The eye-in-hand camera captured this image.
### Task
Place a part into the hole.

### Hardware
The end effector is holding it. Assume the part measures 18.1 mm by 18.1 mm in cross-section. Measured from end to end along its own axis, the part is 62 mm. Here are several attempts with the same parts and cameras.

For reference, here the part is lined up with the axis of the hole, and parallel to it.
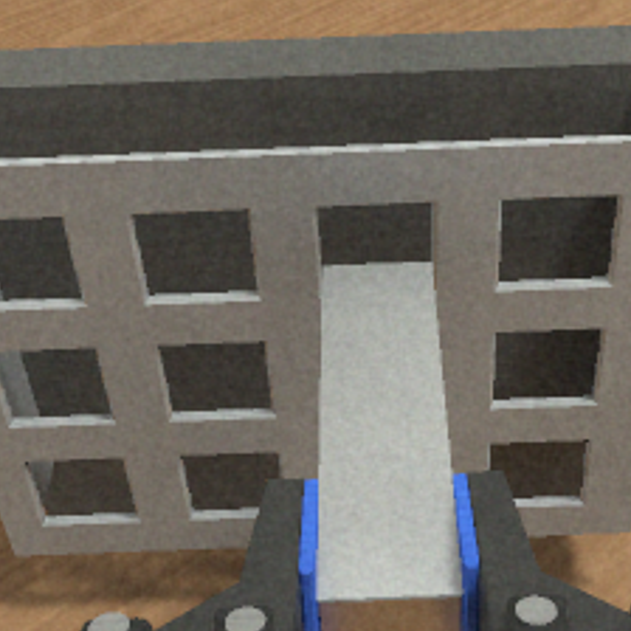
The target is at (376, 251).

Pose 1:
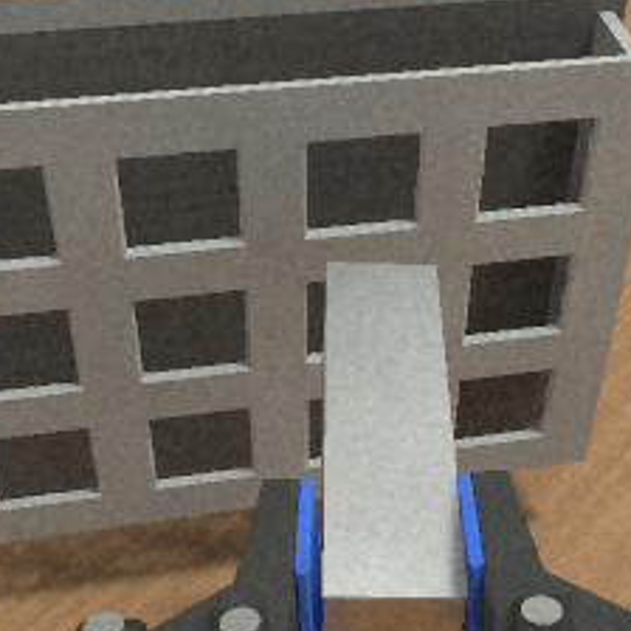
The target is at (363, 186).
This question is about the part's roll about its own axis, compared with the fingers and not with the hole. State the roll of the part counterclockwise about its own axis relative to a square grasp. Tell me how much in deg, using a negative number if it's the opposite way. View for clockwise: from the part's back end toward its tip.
-5.1
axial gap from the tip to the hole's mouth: 20.3 mm

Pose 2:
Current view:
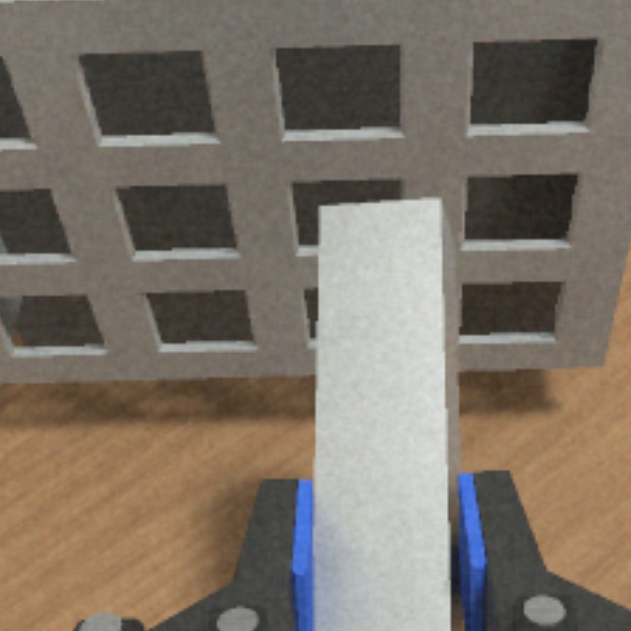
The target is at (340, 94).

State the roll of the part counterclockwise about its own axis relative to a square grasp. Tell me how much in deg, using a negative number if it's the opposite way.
9.0

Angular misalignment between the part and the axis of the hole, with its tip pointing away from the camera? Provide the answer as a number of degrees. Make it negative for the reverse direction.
-17.7
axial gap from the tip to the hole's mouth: 26.7 mm

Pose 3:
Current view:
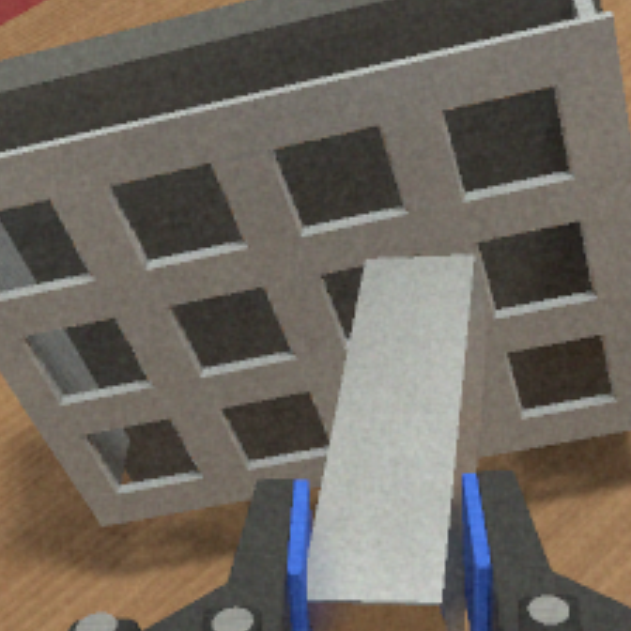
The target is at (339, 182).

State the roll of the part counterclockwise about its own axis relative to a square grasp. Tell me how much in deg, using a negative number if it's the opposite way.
8.4

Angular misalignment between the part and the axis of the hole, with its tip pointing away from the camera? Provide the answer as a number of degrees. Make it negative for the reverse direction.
-2.3
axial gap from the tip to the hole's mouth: 30.8 mm

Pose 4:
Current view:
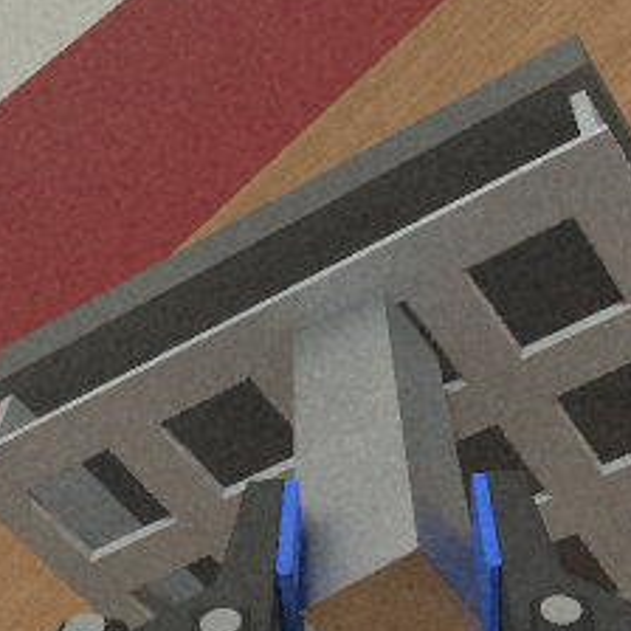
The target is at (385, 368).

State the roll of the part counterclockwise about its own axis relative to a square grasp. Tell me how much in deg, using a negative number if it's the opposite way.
31.0

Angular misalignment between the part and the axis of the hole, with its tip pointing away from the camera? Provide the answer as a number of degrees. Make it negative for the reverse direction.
3.7
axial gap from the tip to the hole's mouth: 1.1 mm

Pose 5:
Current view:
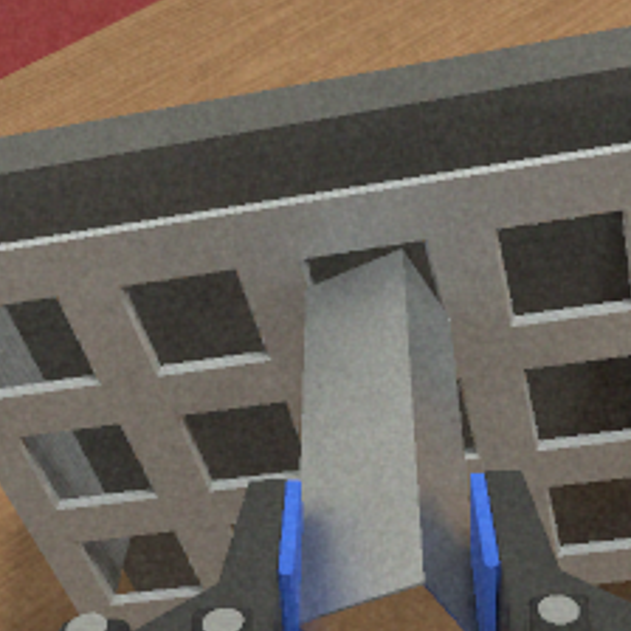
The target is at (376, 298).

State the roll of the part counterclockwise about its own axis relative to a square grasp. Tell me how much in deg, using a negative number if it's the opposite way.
26.1

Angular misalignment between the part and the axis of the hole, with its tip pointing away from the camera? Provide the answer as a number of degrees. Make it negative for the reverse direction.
-1.7
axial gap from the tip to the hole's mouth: 0.9 mm

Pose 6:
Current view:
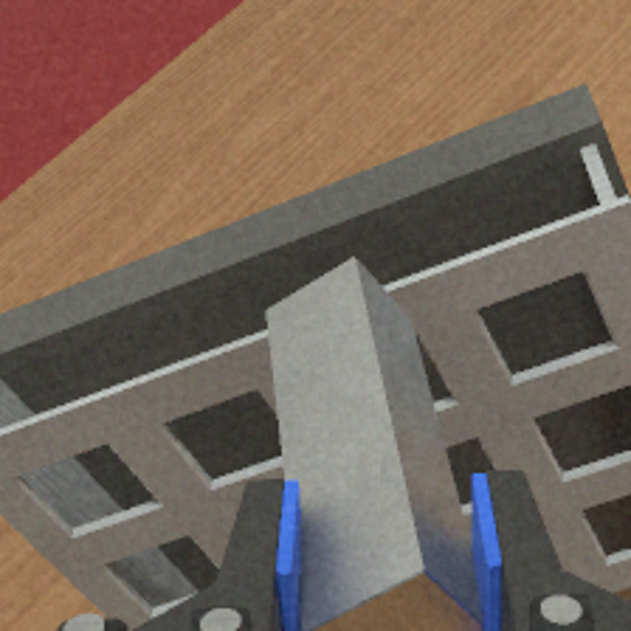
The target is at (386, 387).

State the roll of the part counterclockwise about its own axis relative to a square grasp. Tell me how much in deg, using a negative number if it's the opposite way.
30.8

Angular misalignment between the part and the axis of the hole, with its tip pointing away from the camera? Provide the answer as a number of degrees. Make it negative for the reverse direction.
1.4
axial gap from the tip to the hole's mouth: 7.1 mm

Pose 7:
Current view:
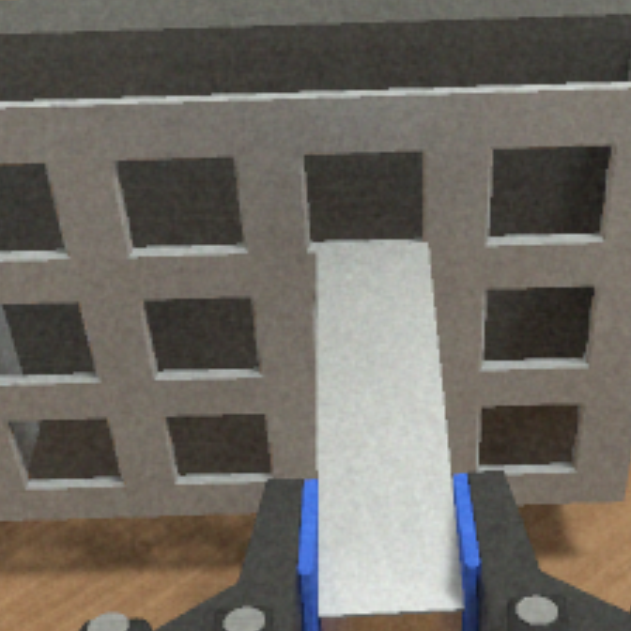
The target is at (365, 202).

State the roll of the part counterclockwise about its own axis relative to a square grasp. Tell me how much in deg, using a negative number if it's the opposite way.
0.0

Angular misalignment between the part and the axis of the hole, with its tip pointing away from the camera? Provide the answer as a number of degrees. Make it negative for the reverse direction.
-7.0
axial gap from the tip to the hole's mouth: 16.0 mm
